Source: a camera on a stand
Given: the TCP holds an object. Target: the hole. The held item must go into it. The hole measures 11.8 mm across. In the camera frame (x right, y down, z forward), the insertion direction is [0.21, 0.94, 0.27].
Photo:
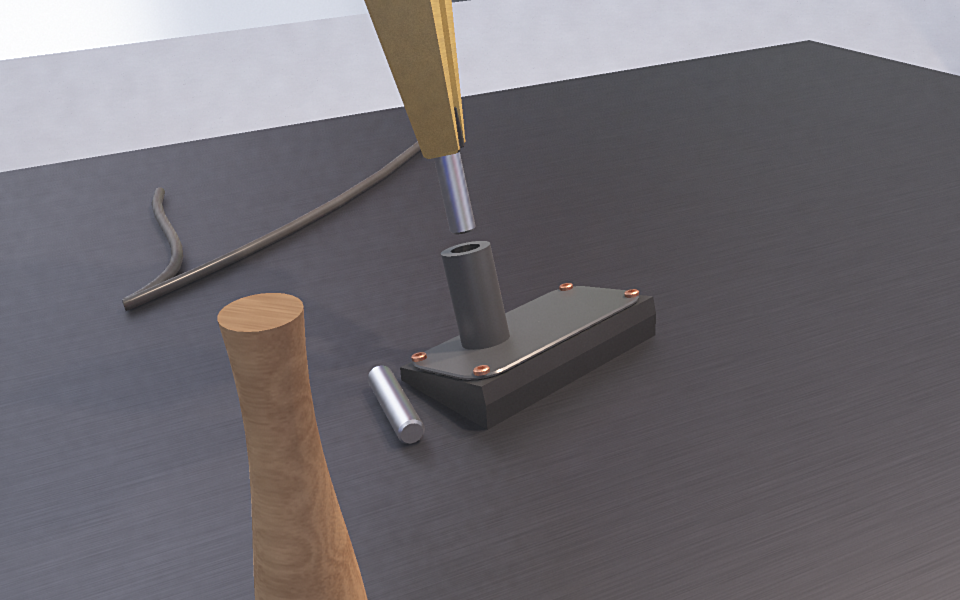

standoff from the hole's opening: 6.7 mm
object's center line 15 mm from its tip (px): (455, 193)
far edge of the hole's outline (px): (464, 245)
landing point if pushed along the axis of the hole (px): (466, 247)
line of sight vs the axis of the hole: 77°
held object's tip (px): (463, 231)
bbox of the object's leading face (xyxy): [452, 228, 473, 234]
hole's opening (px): (465, 248)
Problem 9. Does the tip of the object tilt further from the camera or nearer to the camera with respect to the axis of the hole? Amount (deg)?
0°
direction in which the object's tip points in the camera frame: [0.20, 0.94, 0.28]
